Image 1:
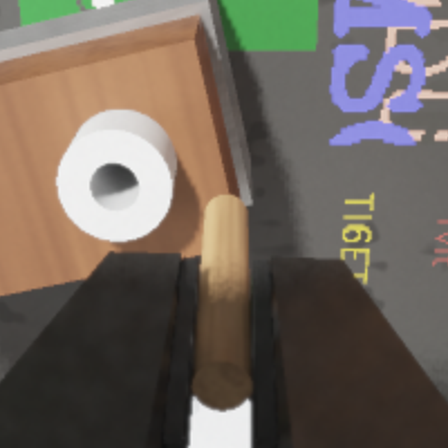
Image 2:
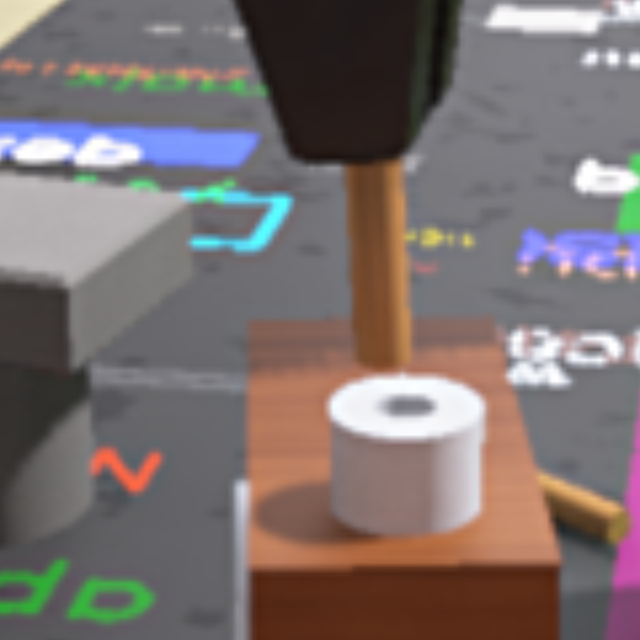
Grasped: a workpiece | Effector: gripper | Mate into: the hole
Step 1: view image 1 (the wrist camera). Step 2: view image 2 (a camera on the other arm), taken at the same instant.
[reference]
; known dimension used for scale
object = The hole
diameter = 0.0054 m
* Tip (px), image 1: (226, 214)
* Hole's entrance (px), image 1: (114, 187)
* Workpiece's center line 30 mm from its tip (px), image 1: (222, 379)
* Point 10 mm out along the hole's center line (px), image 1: (102, 219)
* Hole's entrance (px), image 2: (405, 406)
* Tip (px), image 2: (383, 358)
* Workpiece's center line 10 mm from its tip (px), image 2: (376, 232)
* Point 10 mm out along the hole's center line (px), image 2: (406, 290)
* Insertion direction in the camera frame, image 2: [-0.01, 0.94, 0.34]
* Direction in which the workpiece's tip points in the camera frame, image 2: [0.04, 0.94, 0.33]
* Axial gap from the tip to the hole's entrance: 9.0 mm
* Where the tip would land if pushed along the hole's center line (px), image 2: (382, 468)
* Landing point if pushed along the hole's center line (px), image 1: (227, 186)

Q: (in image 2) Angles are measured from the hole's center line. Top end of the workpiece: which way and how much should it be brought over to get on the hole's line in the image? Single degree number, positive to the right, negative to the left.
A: 3°

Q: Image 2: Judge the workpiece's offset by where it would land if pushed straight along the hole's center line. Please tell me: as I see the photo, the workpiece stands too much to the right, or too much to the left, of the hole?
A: Too much to the left

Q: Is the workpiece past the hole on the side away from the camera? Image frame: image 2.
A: No

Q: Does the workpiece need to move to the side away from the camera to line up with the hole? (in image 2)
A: Yes

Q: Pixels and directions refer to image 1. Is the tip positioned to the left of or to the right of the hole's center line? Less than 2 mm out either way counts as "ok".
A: Right
